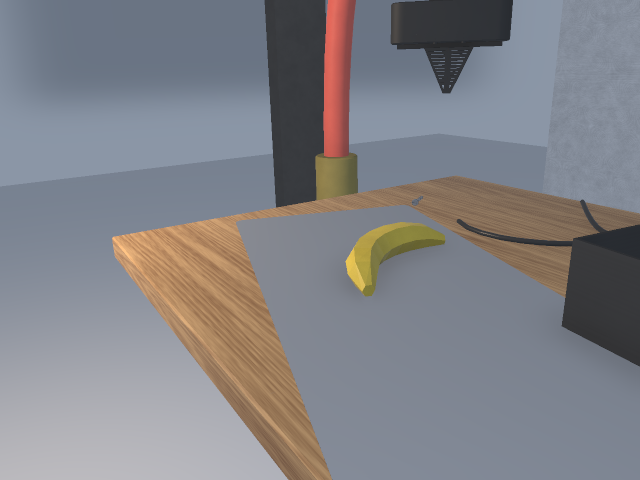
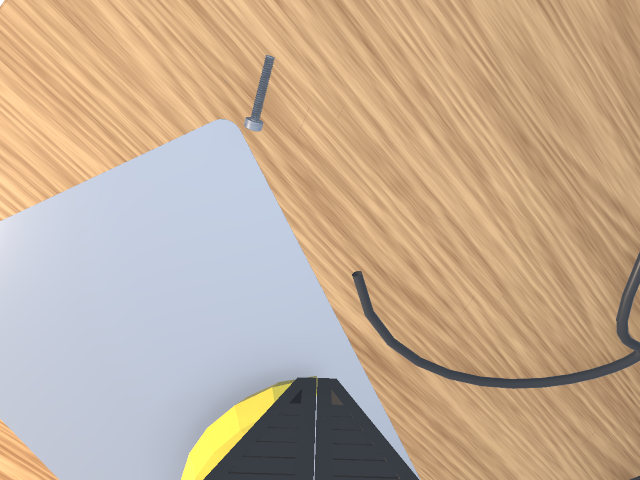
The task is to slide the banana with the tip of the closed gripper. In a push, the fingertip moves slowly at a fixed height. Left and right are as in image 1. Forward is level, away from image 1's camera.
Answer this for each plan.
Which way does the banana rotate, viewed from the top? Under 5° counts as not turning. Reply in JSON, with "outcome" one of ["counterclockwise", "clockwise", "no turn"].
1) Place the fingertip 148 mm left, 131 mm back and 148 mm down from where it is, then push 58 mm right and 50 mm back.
{"outcome": "clockwise"}
